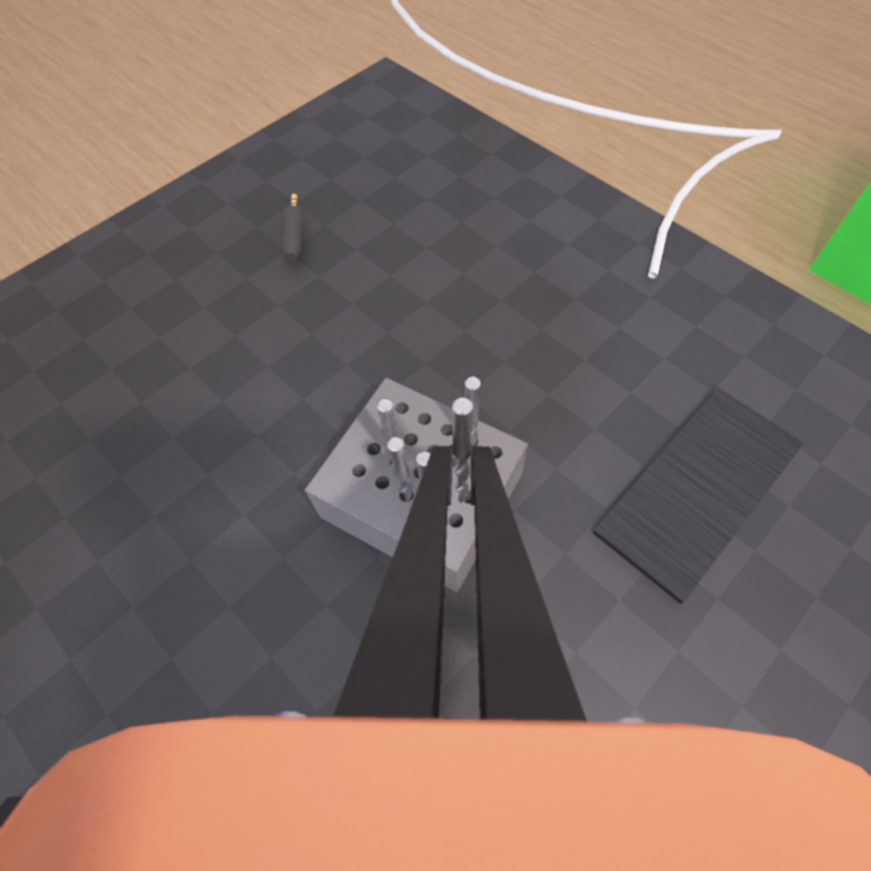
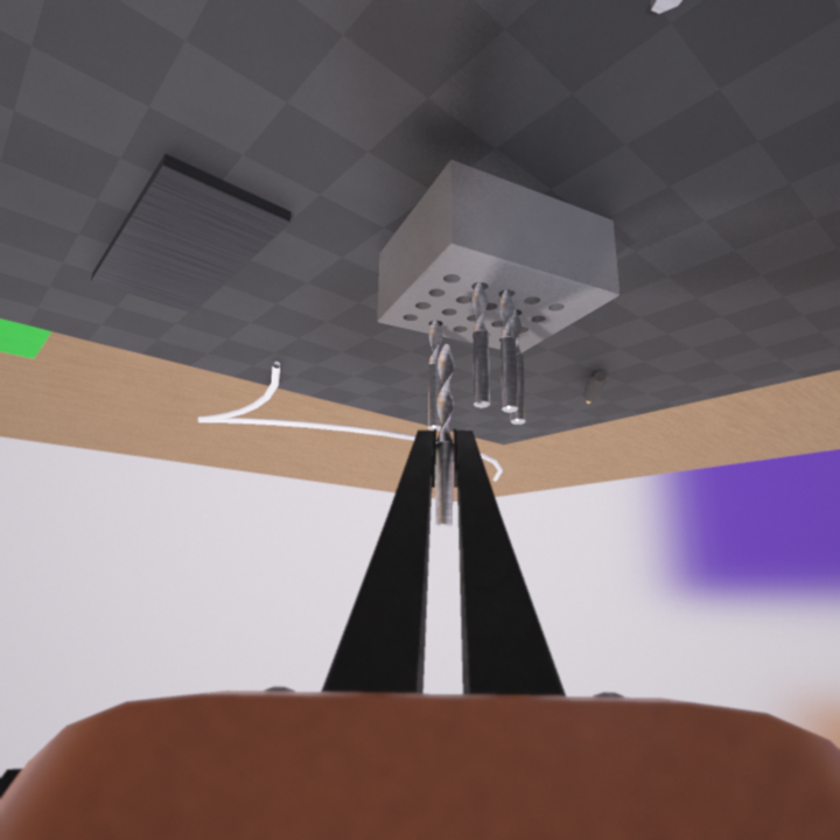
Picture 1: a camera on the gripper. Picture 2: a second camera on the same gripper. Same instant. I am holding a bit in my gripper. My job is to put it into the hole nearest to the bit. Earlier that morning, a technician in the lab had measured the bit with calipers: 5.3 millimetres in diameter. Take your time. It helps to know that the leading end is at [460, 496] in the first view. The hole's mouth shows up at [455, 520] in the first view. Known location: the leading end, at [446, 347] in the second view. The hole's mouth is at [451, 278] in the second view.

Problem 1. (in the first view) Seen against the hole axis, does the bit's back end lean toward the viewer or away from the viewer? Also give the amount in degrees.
1° away

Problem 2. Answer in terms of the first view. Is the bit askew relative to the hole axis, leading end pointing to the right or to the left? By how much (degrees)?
1° left

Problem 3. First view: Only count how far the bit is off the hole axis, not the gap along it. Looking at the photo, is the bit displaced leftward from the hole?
No

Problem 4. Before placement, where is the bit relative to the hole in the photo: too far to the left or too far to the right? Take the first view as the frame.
It's too far to the right.

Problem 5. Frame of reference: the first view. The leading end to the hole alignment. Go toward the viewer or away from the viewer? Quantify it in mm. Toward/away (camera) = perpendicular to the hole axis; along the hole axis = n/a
0.4 mm away
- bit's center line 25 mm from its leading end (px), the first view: [461, 461]
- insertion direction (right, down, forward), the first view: [0.02, 0.48, 0.88]
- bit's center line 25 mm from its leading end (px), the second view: [445, 422]
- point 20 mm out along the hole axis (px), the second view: [451, 334]
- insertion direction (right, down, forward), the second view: [0.01, -0.96, 0.28]
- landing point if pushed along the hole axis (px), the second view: [446, 278]
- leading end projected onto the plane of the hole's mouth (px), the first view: [460, 521]
